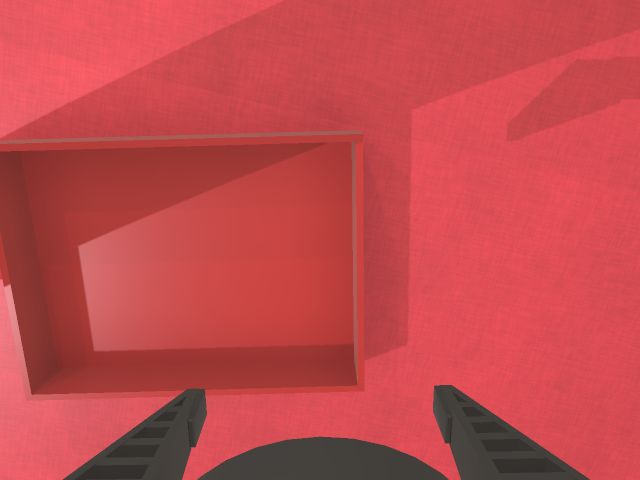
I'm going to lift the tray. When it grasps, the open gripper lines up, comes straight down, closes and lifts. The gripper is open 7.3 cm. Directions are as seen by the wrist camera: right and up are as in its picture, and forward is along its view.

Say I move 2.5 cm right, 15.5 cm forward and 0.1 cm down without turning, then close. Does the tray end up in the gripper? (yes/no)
yes

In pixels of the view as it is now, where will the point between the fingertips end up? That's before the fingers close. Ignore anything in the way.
(359, 323)
